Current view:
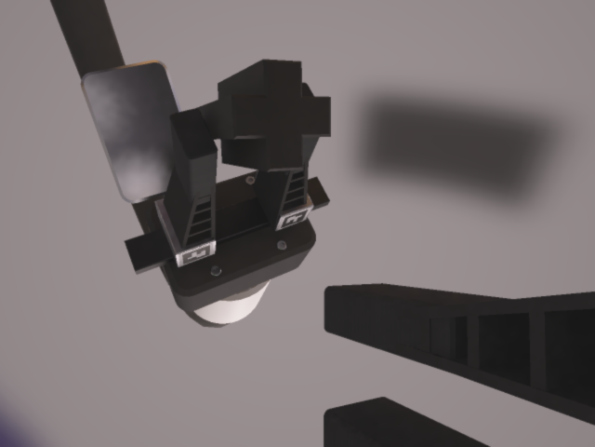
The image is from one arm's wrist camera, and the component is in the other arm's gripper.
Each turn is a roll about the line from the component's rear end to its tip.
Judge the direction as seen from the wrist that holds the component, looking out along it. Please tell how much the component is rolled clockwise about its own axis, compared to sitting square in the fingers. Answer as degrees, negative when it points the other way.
-13
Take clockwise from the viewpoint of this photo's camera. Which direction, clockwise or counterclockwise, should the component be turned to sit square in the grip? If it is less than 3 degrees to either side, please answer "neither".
Counterclockwise
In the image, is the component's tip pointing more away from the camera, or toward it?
Toward
